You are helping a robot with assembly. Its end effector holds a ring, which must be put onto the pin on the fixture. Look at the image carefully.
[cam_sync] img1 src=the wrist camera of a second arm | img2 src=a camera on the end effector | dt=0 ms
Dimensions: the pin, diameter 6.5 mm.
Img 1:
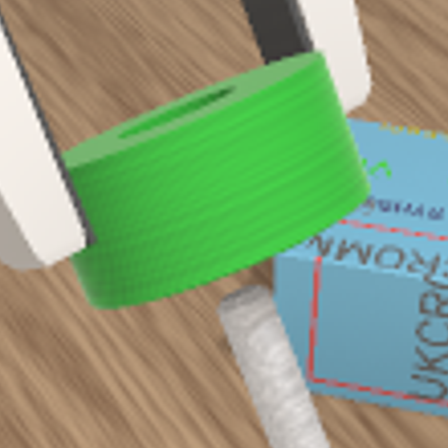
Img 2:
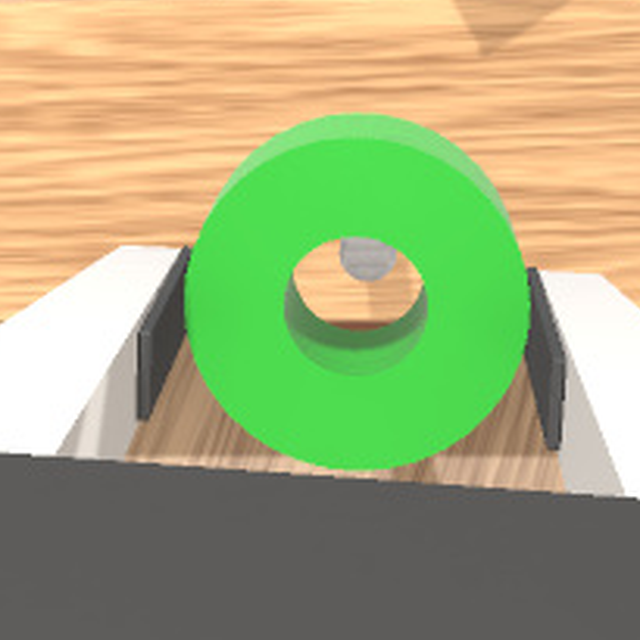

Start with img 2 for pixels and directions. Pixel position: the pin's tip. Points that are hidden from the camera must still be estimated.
[367, 256]
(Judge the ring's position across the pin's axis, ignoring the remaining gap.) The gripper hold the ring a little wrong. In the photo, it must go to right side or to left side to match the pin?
Right side
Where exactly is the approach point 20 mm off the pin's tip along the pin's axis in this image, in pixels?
[364, 304]
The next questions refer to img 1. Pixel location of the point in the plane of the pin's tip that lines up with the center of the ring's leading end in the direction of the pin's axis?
[245, 289]
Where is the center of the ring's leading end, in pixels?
[228, 246]
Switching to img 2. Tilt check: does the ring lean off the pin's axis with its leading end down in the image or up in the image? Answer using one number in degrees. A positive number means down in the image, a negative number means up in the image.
0.0
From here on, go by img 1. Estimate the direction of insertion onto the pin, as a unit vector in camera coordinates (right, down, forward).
[0.37, 0.86, 0.34]
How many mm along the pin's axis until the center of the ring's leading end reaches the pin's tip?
5.3 mm
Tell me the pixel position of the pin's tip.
[239, 292]
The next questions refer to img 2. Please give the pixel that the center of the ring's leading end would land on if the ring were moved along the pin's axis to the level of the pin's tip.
[359, 255]
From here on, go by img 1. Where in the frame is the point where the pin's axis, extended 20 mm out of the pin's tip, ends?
[174, 126]
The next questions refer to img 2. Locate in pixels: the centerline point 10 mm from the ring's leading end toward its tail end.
[356, 291]
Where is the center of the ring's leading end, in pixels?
[358, 267]
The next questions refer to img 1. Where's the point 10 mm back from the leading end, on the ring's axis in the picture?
[196, 163]
